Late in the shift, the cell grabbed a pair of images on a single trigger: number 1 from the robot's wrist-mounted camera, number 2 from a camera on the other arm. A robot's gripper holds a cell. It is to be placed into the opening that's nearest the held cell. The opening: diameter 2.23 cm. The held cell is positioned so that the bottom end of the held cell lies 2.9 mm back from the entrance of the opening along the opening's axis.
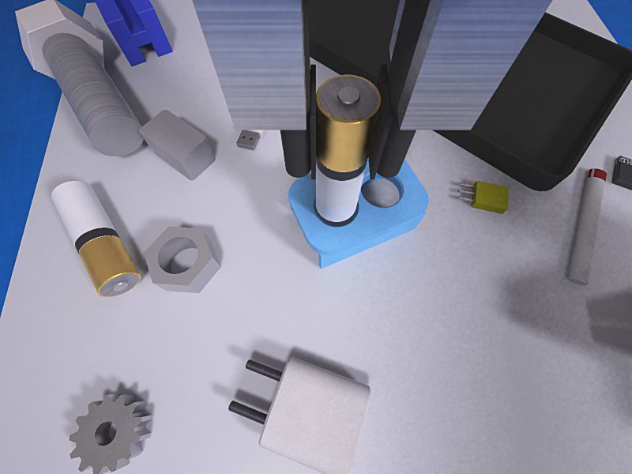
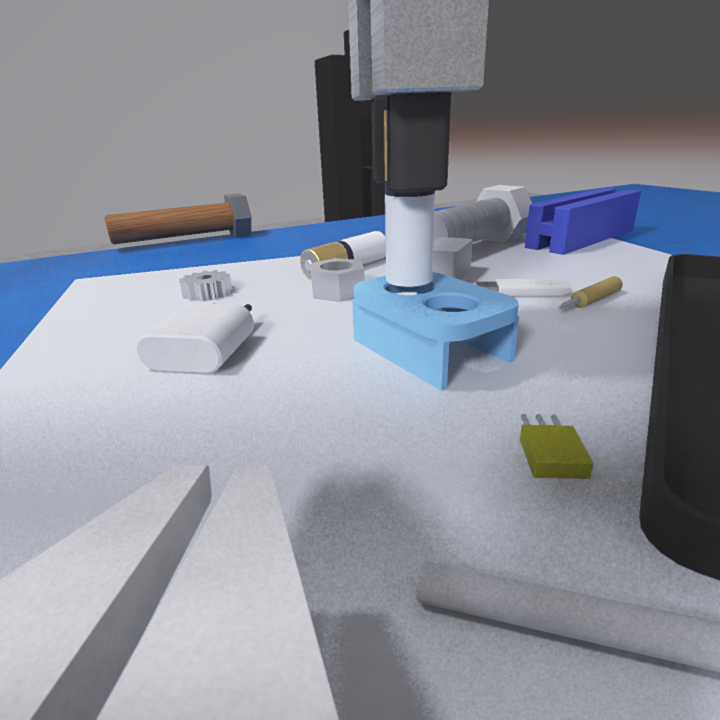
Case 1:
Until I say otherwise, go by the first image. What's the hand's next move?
It's lined up and straight, so guide it straight in.

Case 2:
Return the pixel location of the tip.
(336, 204)

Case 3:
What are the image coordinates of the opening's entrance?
(336, 206)

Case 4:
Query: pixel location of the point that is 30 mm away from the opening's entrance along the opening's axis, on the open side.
(339, 173)

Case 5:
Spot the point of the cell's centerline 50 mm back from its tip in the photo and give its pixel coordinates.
(343, 139)

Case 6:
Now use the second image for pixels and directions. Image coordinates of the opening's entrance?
(409, 286)

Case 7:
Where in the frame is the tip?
(409, 280)

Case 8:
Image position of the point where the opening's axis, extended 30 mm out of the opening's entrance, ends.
(410, 219)

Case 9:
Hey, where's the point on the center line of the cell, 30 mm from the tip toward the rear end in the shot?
(409, 212)

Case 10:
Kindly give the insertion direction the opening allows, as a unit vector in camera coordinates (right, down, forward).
[0.03, 0.89, 0.44]

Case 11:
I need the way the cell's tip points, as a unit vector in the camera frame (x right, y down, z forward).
[0.04, 0.89, 0.45]

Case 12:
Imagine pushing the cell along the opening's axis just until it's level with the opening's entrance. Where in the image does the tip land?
(409, 286)

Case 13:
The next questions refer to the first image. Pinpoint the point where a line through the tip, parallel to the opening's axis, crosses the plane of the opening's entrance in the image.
(335, 206)

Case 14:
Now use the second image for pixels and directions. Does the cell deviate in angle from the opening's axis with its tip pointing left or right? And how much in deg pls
0°
